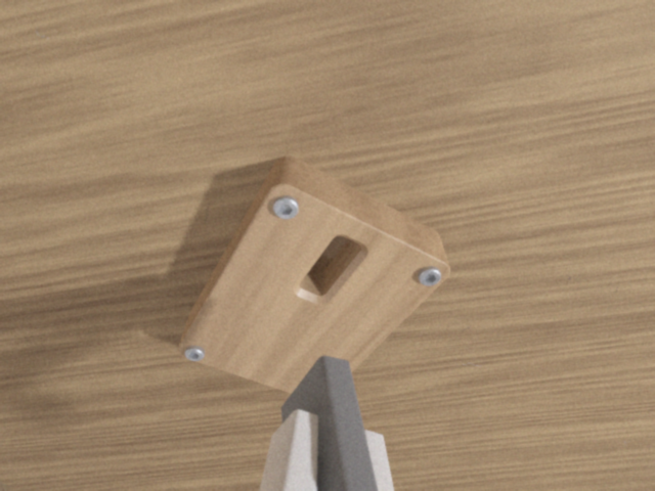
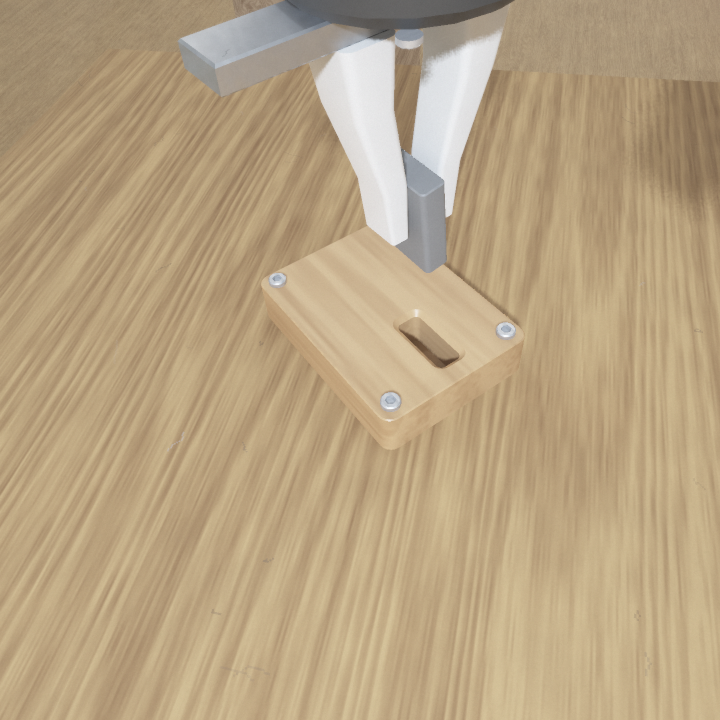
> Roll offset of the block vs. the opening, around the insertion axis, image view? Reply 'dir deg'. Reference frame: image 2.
ccw 2
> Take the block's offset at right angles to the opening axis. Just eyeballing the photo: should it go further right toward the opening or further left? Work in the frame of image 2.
It should go further right.
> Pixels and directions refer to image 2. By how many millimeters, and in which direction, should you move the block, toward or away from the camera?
5.7 mm toward the camera
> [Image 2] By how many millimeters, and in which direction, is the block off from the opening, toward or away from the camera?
5.7 mm away from the camera
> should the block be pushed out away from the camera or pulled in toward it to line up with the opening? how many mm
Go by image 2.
pulled in toward the camera, 5.7 mm
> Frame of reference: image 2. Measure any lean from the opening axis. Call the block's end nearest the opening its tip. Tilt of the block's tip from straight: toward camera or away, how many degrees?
Away, 8°
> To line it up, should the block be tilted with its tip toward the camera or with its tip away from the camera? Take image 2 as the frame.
Tilt it 8° with its tip toward the camera.
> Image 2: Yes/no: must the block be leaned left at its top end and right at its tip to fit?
no
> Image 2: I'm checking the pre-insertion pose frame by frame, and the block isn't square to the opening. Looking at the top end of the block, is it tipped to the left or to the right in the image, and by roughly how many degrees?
To the left, about 3°
